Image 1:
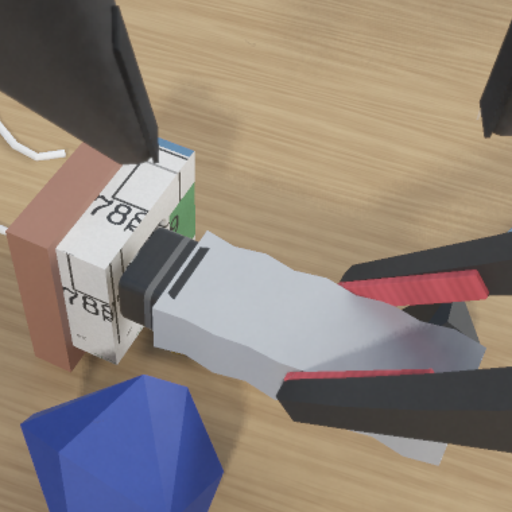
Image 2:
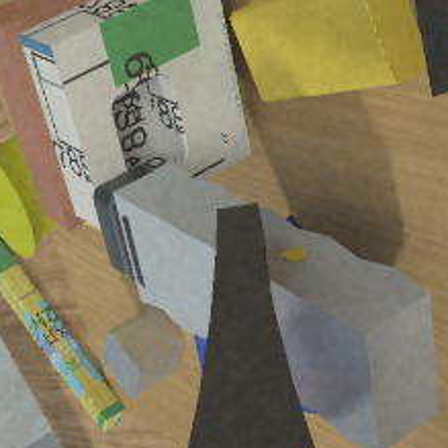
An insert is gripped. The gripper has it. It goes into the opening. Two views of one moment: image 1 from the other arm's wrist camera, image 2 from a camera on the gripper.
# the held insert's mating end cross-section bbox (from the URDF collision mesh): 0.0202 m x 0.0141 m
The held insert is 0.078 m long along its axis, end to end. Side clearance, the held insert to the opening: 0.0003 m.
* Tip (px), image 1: (140, 270)
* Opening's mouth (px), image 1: (145, 263)
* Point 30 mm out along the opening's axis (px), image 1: (253, 308)
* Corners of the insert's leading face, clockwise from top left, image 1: (160, 224), (161, 261), (120, 317), (117, 281)
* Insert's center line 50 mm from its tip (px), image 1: (340, 354)
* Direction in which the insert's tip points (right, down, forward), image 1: [-0.90, -0.36, 0.26]
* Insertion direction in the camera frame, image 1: [-0.90, -0.36, 0.26]
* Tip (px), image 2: (127, 216)
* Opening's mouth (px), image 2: (151, 131)
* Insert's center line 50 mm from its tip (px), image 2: (284, 306)
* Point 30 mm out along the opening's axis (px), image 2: (239, 171)
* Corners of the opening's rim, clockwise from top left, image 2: (110, 101), (168, 71), (189, 159), (134, 189)
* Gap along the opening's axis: 6.0 mm
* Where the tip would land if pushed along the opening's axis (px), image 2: (112, 207)
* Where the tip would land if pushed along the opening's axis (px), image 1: (117, 261)

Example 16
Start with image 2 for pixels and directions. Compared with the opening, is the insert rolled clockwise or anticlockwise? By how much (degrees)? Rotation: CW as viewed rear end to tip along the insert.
Clockwise, 2°

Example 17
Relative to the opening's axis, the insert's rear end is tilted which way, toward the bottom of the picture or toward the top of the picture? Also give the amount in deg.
0°

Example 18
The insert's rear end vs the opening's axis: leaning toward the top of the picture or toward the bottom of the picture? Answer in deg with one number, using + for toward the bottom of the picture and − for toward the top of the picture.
0

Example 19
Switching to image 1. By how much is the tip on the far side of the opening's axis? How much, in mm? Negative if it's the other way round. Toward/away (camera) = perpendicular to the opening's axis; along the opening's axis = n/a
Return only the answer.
-17.7

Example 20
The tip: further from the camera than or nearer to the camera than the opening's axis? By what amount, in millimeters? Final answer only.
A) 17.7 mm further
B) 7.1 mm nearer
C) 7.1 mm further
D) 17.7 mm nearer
D
